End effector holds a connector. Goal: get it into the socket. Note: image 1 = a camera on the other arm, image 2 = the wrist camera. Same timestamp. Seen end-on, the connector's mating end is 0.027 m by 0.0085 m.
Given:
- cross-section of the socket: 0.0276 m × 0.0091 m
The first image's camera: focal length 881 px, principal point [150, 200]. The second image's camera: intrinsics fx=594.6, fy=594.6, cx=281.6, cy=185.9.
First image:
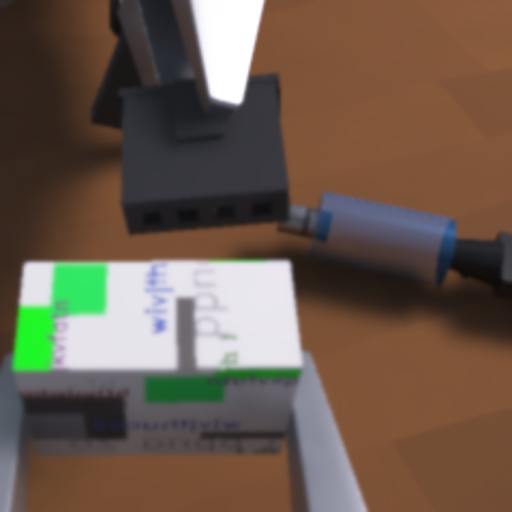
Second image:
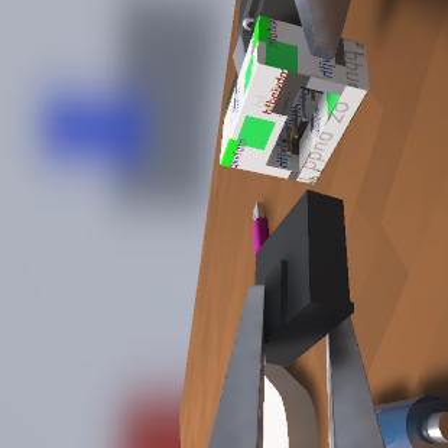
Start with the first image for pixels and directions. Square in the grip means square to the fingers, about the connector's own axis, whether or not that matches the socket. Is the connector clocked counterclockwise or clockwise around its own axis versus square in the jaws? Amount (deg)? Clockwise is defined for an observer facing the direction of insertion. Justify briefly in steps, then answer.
Across its leading end, its midline runs from [124, 221] to [290, 206]
Square in the fingers, that would run from [127, 197] to [282, 229]
So it's rolled about 26° clockwise
=> 26° clockwise

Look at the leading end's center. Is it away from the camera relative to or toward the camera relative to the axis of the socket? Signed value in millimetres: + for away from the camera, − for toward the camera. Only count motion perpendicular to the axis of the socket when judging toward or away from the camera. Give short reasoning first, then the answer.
The first image: leading end at [206, 214], socket at [157, 321]
The second image: leading end at [297, 227], socket at [300, 132]
Let g be the gap along the axis, d the offset away from the first image's camera, and s the offset to the right in the first image
s ≈ 8.1 mm
In the first image it looks 17.2 mm out along the axis: 0.85 g - 0.52 d + 0.02 s = 17.2
In the second image it looks -1.0 mm across the axis (right is positive): 0.93 d - 0.37 s = -1.0
Solving: g = 21.4 mm, d = 2.1 mm
=> 2.1

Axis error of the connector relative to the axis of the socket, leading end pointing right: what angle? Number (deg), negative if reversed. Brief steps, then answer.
Leading end at [206, 214]
20 mm back along its center line: [201, 124]
If it were straight, that would be at [201, 124]
The difference has a component of 0.0 px right
At about 5.66 px/mm, that's 0.0 / 5.66 = 0.0 mm
Its back end leans asin(0.0 / 20) = 0° that way
=> 0

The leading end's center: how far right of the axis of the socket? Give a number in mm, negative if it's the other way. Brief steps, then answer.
Leading end at [206, 214], socket at [157, 321]
Gap along the axis ≈ 21.2 mm
Pushed straight in, it lands at [212, 327]
Its miss has a component of 55.1 px right
Scale that way ≈ 6.82 px/mm
Offset = 55.1 / 6.82 = 8.1 mm
=> 8.1

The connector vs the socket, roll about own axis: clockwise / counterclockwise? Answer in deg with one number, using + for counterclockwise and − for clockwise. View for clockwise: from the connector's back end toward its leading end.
-7
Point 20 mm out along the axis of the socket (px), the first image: [156, 213]
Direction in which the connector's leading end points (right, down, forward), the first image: [0.00, 0.78, -0.63]
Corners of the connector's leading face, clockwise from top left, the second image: [307, 188], [343, 198], [288, 260], [256, 251]
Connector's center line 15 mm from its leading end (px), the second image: [297, 286]
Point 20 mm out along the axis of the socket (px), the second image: [301, 200]
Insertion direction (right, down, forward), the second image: [0.01, -0.78, 0.63]
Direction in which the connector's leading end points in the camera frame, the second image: [0.01, -0.78, 0.63]
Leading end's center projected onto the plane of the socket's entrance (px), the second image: [296, 156]

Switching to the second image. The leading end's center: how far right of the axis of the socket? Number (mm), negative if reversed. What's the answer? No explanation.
-0.9
